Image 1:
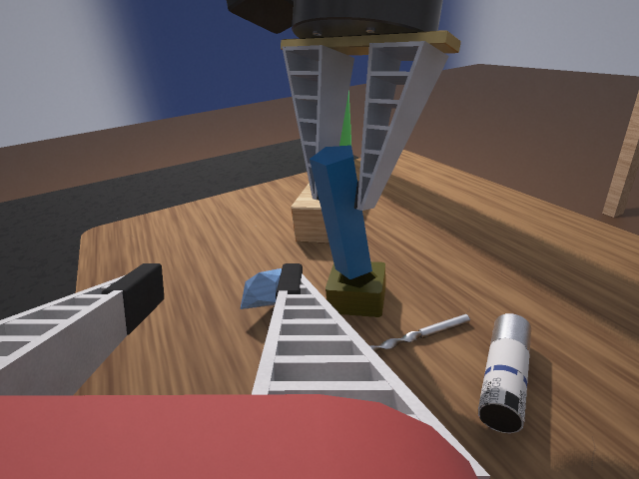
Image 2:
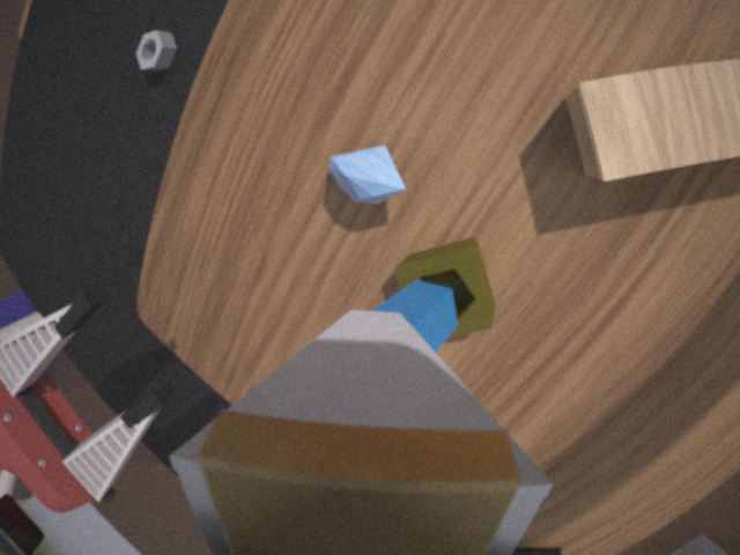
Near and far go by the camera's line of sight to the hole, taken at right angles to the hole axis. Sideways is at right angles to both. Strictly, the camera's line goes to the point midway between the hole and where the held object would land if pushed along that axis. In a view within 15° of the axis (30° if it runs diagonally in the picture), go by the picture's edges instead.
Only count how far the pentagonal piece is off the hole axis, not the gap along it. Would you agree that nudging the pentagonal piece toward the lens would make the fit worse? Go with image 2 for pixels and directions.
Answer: No
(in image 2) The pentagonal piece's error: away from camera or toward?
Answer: Away from the camera.
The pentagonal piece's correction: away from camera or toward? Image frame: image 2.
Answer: Toward the camera.
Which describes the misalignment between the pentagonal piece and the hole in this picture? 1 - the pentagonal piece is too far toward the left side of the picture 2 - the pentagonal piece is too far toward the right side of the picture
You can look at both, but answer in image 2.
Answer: 1
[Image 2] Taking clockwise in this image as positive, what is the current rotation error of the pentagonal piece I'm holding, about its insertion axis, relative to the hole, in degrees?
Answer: +24°
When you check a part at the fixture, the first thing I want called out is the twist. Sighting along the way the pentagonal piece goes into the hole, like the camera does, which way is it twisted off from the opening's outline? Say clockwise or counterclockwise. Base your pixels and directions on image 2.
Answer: clockwise
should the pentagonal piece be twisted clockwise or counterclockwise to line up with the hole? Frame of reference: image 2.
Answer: counterclockwise
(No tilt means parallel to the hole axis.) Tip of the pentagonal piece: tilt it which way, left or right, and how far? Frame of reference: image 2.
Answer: 8° to the left
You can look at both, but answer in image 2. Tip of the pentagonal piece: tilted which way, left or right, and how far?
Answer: 8° to the right
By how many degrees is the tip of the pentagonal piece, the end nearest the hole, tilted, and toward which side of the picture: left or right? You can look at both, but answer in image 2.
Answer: 8° to the right
